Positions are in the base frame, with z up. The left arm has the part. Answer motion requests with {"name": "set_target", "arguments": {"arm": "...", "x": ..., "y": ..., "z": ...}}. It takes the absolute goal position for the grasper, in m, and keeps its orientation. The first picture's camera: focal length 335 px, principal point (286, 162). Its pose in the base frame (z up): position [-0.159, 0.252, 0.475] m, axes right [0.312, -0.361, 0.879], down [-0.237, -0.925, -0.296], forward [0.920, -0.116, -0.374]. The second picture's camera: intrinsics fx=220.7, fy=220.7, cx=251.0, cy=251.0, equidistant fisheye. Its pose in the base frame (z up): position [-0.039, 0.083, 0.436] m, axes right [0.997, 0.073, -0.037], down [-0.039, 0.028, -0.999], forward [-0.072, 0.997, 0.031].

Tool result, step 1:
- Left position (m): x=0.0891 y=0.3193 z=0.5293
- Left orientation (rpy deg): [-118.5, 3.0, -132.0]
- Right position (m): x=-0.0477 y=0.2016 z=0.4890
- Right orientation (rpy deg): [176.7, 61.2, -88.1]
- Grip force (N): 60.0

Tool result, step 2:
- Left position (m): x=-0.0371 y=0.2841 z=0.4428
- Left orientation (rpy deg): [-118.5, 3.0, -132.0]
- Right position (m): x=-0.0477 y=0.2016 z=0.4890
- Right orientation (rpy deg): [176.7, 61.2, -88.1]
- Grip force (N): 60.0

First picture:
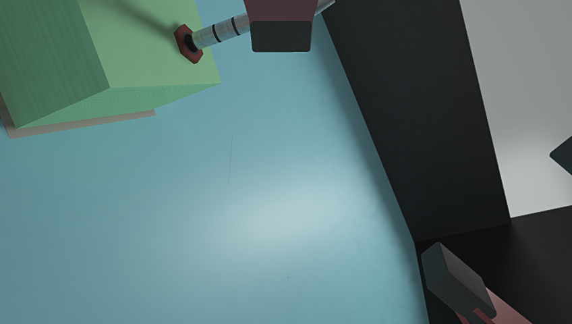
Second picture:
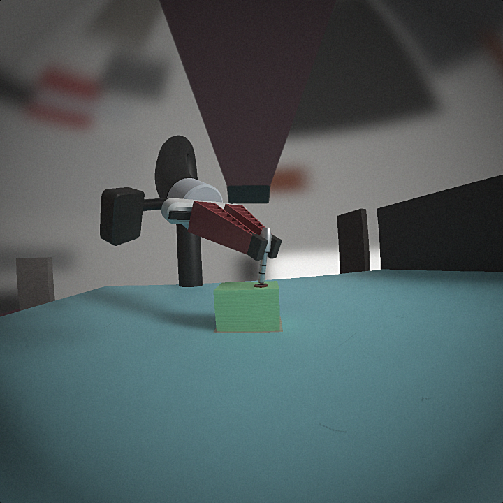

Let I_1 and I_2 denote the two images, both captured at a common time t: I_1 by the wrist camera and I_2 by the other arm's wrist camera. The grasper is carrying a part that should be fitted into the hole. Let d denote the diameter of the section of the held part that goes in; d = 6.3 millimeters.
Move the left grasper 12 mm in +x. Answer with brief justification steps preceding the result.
Now at x=-0.0371 y=0.2841 z=0.4428
Move by x=0.0120 y=0.0000 z=0.0000
x: -0.0371 + 0.0120 = -0.0251
y: 0.2841 + 0.0000 = 0.2841
z: 0.4428 + 0.0000 = 0.4428
Answer: {"name": "set_target", "arguments": {"arm": "left", "x": -0.0251, "y": 0.2841, "z": 0.4428}}
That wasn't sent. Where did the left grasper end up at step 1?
x=0.0891 y=0.3193 z=0.5293
